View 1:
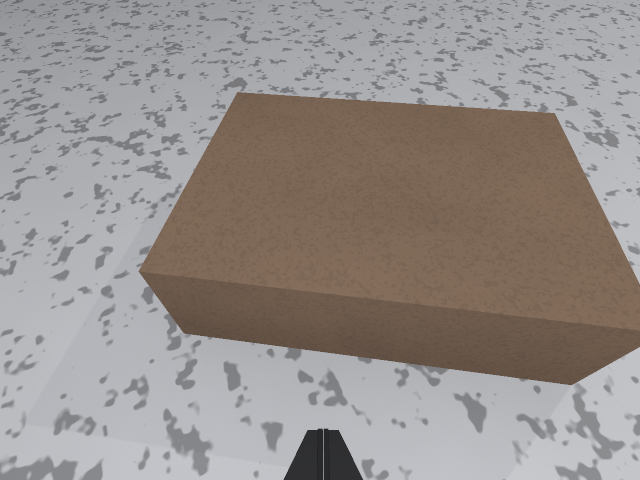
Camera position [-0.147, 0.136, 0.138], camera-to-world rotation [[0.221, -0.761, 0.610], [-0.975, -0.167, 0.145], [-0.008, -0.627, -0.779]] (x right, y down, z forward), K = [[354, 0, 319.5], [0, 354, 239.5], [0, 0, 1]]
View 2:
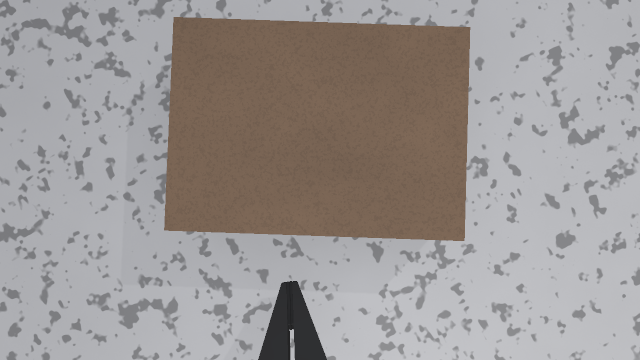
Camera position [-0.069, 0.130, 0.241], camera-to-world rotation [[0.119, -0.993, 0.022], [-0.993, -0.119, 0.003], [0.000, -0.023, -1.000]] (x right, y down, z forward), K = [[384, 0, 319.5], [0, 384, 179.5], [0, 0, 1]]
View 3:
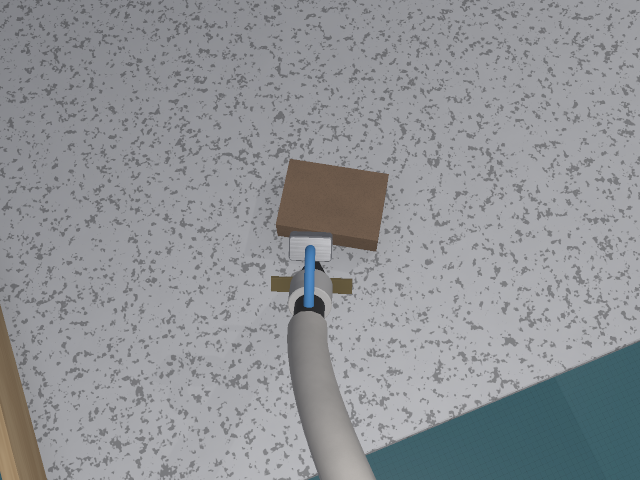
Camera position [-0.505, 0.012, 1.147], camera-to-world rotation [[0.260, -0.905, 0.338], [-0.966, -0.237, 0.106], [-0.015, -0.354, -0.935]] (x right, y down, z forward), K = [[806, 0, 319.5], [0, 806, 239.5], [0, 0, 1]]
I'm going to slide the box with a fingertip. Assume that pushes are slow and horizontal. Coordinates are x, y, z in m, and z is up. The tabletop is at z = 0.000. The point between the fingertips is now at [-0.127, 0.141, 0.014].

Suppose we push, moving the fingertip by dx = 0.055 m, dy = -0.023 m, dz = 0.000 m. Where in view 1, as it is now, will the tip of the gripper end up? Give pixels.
[410, 300]

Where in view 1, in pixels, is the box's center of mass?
[379, 217]

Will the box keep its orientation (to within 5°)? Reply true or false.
false
